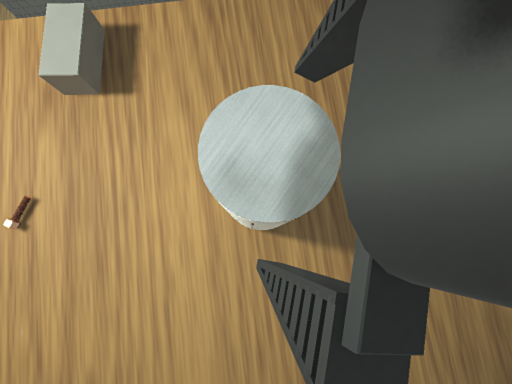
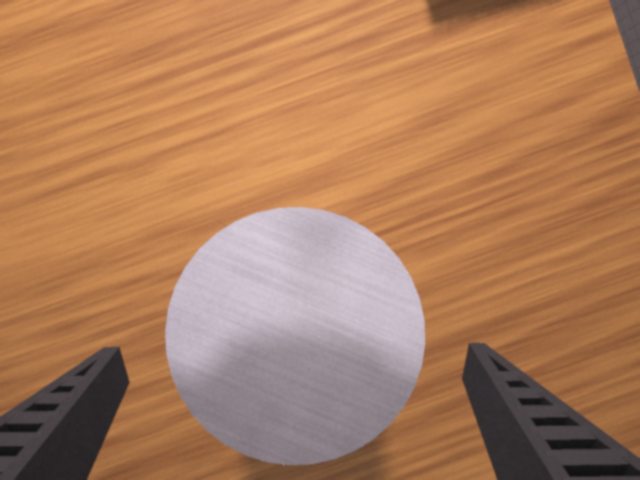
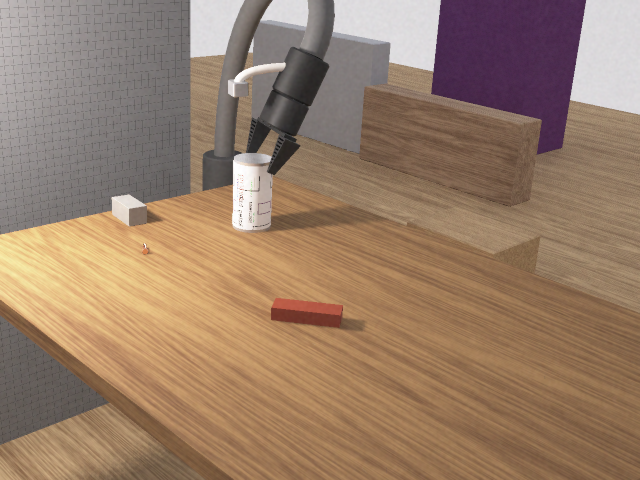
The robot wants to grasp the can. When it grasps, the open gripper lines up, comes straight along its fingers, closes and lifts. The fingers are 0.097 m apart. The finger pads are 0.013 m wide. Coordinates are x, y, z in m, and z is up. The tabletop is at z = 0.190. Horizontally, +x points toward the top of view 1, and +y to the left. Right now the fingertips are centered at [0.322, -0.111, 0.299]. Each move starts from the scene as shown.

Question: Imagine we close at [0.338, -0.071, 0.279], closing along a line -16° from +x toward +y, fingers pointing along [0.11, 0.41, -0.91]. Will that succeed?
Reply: Yes.

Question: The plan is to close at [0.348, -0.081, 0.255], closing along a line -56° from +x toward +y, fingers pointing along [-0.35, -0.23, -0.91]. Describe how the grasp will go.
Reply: A finger catches its edge, and pushes it aside.

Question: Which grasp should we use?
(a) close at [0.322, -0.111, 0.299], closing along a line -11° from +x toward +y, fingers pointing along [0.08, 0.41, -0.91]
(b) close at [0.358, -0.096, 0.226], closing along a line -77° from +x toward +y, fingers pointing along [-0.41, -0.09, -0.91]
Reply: (a)

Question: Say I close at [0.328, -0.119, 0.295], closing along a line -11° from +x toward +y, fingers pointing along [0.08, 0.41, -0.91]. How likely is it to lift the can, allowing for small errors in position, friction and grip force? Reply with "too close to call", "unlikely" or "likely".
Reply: too close to call

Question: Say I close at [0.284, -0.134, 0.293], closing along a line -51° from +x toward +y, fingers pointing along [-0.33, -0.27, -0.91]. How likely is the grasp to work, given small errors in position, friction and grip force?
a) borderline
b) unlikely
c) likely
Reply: b

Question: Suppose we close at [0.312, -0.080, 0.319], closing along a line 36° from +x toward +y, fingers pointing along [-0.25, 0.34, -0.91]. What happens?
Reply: The fingers miss it, and close on air.

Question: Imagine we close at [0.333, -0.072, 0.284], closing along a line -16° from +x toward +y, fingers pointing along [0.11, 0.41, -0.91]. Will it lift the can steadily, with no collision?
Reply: Yes

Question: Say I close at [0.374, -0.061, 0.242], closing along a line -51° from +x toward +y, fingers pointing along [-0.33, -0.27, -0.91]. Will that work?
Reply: No.

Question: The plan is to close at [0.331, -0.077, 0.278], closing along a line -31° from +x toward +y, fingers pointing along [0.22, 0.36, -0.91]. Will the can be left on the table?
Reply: No.

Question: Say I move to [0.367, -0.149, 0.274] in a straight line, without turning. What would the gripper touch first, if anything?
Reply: The can
